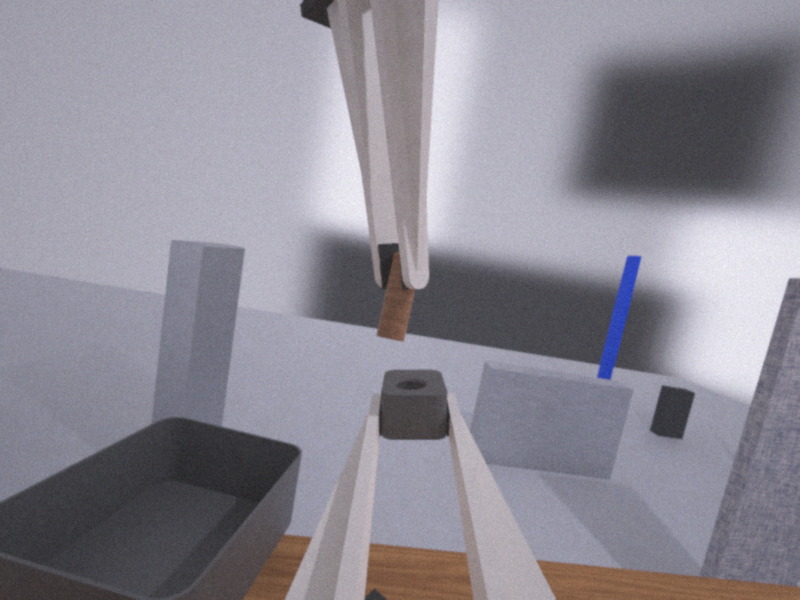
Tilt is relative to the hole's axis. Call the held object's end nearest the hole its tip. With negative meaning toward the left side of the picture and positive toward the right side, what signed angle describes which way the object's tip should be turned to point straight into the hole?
+12°
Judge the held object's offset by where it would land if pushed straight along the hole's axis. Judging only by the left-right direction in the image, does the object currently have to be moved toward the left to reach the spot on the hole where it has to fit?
No
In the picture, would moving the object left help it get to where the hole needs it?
No
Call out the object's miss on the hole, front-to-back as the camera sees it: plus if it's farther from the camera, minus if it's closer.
-7.3 mm
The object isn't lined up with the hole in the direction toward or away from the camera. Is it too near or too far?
Too near
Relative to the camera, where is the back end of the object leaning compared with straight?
Away from the camera
